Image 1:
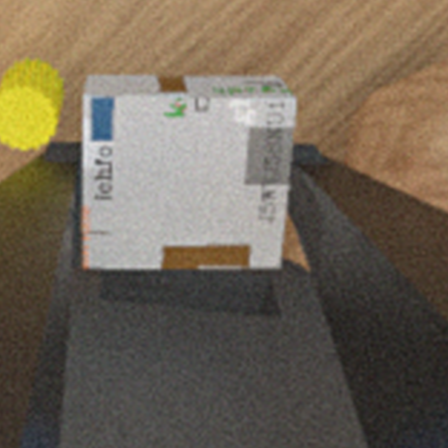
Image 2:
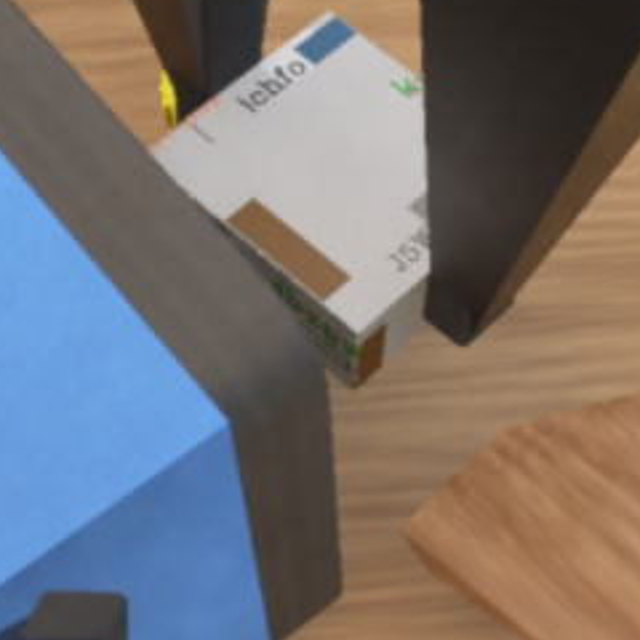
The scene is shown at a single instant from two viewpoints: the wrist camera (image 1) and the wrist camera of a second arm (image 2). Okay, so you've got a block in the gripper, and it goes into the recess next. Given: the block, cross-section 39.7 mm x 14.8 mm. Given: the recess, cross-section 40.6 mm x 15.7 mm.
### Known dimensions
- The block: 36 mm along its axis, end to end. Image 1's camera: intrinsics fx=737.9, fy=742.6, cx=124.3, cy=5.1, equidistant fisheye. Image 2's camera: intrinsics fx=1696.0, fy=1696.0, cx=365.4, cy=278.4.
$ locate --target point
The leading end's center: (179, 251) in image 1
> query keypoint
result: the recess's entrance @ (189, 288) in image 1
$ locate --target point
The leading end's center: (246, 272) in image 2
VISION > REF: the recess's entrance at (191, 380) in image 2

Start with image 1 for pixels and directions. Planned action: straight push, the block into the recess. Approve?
Not yet. Tilt the block's rear end 9° to the right and 3° nearer to the camera, pivoting on its leading end. Shift the block 4 mm to the right and 7 mm further from the camera. Then slide it straight in.

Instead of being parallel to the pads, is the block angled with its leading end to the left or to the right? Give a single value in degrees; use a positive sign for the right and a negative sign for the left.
0

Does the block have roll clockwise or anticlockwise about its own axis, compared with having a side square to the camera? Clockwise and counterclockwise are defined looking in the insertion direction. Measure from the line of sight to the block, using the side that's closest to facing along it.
Anticlockwise

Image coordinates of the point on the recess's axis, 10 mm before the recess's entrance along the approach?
(198, 252)

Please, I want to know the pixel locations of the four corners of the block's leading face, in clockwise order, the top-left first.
(85, 234), (266, 234), (279, 267), (82, 268)

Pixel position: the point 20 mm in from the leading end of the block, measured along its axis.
(184, 164)

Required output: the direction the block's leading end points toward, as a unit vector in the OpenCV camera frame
[-0.02, 0.98, 0.18]

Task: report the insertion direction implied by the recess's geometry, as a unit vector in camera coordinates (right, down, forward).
[-0.16, 0.96, 0.25]

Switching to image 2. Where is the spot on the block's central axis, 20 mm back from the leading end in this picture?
(350, 186)

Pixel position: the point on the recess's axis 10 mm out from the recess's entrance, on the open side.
(252, 338)

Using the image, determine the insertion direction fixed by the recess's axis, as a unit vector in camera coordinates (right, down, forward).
[-0.78, 0.54, -0.31]

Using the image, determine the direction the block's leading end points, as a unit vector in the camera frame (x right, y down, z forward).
[-0.68, 0.59, -0.43]

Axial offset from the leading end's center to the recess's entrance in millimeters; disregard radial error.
14 mm

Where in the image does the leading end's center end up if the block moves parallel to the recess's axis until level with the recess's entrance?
(162, 329)

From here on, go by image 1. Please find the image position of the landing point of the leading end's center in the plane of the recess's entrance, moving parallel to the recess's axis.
(167, 302)

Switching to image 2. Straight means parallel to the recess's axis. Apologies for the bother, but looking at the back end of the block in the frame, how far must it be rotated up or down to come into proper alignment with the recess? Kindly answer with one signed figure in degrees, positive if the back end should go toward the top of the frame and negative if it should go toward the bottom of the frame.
-5°

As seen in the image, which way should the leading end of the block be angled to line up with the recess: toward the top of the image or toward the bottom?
top
